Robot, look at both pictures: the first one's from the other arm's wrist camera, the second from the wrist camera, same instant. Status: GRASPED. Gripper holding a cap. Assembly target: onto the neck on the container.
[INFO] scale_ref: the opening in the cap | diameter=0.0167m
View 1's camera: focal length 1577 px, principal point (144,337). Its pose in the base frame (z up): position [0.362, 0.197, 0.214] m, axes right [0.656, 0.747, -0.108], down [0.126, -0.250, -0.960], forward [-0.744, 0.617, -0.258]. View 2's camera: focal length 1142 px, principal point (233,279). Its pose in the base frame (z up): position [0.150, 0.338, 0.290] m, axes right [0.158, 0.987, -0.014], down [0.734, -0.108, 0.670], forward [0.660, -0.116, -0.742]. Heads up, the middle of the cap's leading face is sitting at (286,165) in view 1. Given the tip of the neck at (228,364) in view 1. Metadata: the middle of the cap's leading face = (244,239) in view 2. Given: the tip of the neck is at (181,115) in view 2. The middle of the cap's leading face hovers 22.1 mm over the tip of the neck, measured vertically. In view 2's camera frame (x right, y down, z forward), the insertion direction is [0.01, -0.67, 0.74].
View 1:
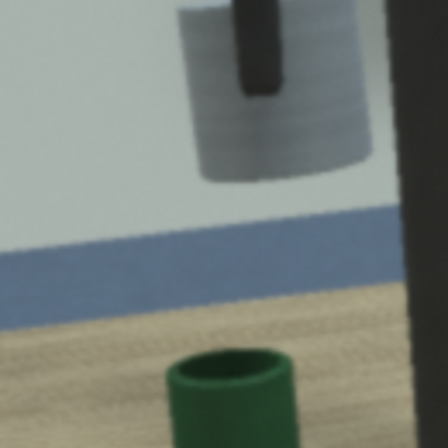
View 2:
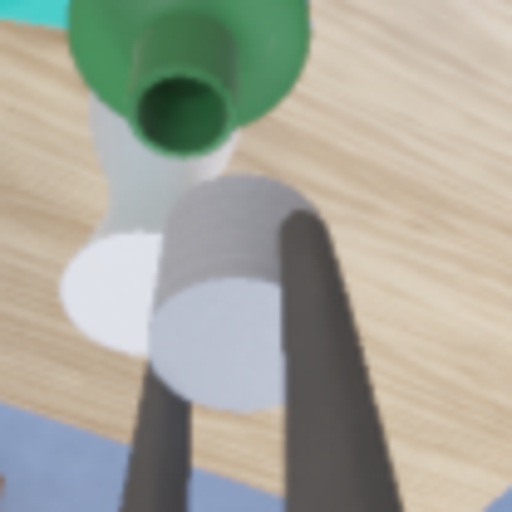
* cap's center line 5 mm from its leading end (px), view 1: (280,121)
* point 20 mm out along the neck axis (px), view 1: (212,195)
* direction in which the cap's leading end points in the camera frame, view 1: [0.15, 0.96, 0.25]
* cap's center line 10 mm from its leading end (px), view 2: (241,293)
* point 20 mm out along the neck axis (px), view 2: (173,208)
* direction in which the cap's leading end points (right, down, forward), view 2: [0.04, -0.65, 0.76]
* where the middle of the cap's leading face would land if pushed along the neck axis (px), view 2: (245,134)
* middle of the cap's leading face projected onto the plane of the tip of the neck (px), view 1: (302,352)

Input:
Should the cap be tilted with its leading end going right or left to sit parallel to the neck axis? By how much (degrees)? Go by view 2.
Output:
2° left

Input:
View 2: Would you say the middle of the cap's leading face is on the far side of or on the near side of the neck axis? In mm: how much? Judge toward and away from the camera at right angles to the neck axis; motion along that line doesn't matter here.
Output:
2.4 mm to the far side

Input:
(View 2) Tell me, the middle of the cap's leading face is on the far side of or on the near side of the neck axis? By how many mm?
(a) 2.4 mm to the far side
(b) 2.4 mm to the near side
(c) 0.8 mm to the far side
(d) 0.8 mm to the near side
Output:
a

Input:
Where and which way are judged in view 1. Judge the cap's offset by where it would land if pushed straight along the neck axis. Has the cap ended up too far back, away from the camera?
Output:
Yes
